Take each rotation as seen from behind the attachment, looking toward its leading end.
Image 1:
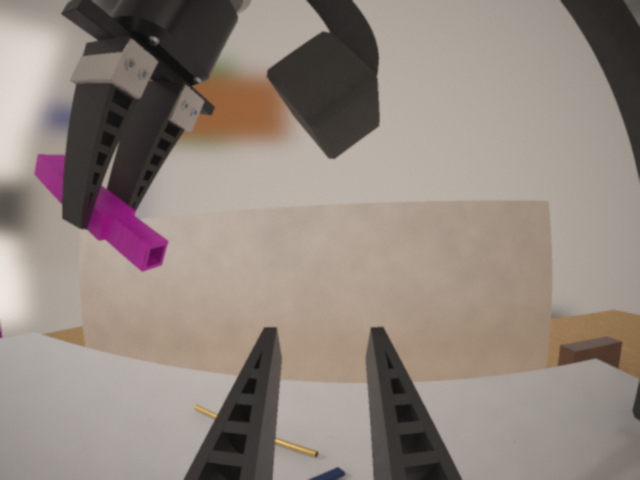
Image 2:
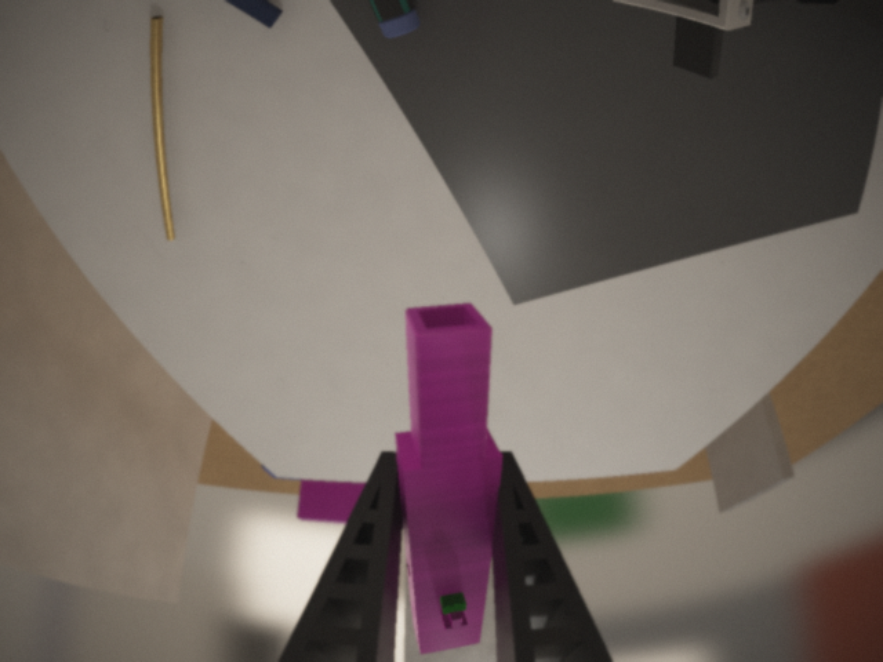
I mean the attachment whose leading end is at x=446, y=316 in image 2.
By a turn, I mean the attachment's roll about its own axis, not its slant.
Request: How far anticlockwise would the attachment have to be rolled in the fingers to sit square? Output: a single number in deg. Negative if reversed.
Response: +13
